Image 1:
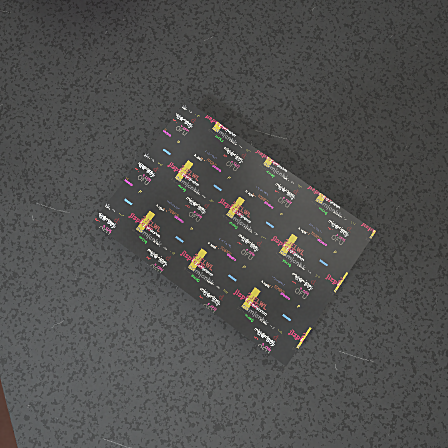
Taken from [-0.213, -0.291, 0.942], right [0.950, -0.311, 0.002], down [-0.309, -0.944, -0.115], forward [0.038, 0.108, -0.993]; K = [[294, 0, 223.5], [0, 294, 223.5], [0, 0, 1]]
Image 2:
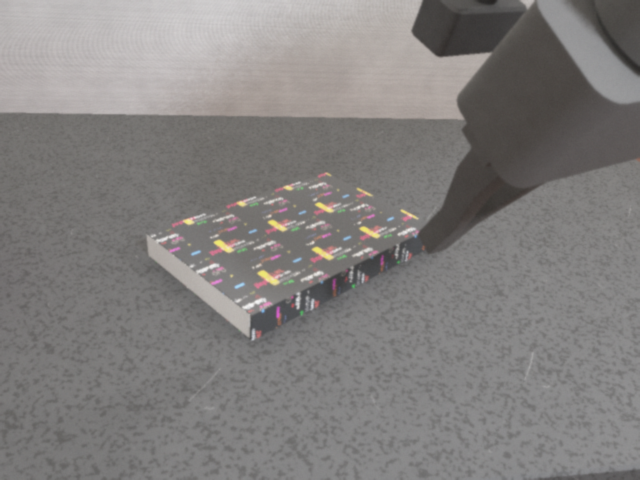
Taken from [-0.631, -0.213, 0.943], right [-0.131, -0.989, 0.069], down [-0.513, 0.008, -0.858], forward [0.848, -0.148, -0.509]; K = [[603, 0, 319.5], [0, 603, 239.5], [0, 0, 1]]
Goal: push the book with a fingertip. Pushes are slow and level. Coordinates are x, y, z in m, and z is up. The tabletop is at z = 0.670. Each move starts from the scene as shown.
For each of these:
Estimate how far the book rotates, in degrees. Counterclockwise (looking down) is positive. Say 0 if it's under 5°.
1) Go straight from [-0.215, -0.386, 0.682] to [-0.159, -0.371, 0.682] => 17
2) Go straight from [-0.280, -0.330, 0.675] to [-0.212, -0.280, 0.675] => 0
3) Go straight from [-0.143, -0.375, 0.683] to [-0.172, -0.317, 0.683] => 0
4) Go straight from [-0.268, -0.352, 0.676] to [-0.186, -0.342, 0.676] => 19
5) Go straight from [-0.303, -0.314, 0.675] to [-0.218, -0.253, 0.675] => -19
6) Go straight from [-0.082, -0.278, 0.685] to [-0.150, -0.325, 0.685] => -29
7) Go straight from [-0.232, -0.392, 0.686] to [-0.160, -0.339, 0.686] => 23
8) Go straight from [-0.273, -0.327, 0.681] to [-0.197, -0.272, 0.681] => 0
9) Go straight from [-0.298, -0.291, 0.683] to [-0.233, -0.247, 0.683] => -19
